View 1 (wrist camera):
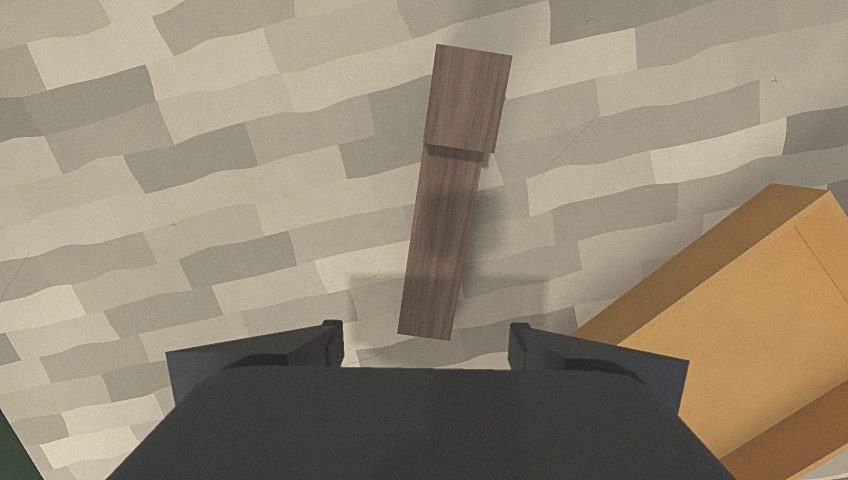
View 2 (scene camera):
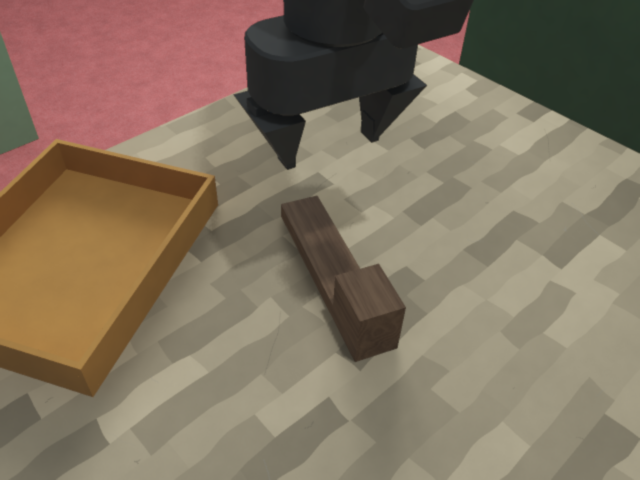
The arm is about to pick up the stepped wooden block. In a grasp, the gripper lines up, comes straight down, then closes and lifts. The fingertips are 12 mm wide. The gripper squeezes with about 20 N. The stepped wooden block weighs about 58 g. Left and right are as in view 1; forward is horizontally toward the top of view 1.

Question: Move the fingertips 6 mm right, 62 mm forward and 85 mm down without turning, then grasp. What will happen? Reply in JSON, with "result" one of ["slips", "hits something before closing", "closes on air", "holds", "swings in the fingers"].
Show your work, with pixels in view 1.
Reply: Open fingertips: (384, 147) and (492, 148)
Their height above the table: 8 mm
Way in: clear.
The fingers overlap it by 36 mm from their tips.
Width at the pads: 31 mm
Once gripped, the pads press on it head-on.
Weight: about 58 g
Center of mass: (449, 176), 16 mm horizontally from the middle of where it's gripped
The pads can hold that.
Answer: {"result": "holds"}
